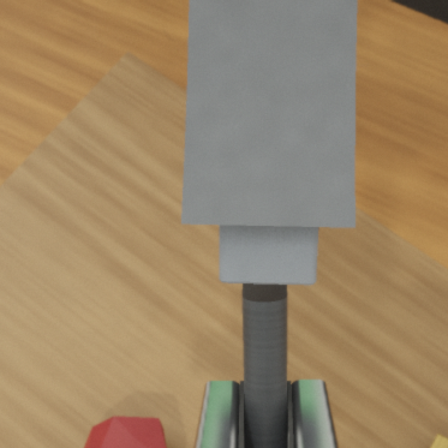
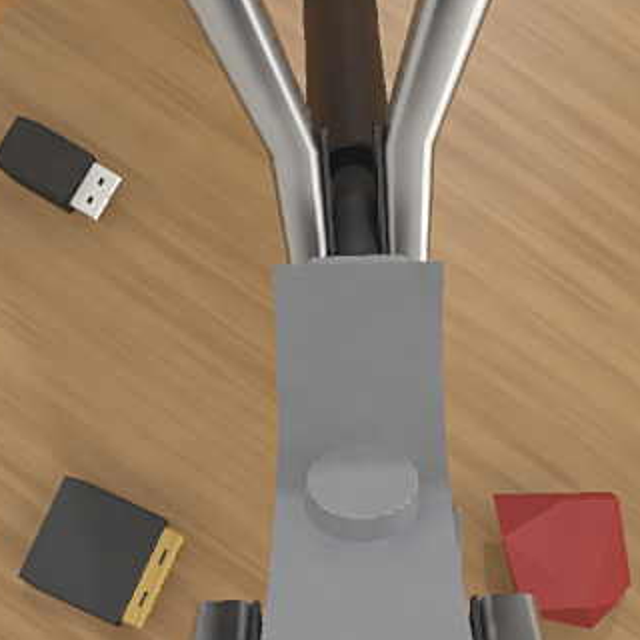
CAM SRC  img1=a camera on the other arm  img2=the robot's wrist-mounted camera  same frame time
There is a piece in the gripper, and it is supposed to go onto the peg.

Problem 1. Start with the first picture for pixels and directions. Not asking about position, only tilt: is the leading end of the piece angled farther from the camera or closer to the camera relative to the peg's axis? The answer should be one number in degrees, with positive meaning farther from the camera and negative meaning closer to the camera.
-2
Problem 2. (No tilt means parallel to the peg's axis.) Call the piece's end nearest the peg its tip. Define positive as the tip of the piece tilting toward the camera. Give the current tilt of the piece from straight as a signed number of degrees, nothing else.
2
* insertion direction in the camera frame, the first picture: [0.02, 0.89, 0.46]
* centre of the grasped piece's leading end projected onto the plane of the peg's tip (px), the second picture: [357, 298]
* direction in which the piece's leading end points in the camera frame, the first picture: [-0.01, 0.90, 0.43]
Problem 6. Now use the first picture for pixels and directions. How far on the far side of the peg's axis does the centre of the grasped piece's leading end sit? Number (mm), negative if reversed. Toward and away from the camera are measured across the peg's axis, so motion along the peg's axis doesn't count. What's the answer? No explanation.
-10.5
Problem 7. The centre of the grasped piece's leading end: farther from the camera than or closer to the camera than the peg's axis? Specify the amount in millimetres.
10.5 mm closer
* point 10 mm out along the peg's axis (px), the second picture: [369, 406]
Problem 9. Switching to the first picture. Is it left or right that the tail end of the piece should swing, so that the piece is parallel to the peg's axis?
left
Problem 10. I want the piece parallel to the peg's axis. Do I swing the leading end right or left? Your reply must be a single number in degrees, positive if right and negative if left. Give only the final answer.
2
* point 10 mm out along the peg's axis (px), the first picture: [264, 221]
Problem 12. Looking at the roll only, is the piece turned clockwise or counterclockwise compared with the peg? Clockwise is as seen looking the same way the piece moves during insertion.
clockwise
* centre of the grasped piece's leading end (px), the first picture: [269, 265]
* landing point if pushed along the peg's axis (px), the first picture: [269, 308]
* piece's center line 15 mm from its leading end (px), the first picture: [271, 151]
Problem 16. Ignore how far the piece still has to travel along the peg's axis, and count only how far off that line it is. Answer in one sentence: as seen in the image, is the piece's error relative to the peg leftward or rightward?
Its error is rightward.
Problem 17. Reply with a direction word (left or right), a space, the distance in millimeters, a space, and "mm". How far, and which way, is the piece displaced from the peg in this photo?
right 0.7 mm
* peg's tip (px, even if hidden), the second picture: [365, 363]
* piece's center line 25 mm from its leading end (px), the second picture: [361, 447]
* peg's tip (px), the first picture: [264, 286]
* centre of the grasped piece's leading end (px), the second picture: [358, 324]
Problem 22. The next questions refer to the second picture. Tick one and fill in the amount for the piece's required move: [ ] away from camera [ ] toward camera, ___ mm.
Away from camera, 10.5 mm
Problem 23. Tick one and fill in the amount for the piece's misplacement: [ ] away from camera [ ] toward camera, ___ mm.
Toward camera, 10.5 mm
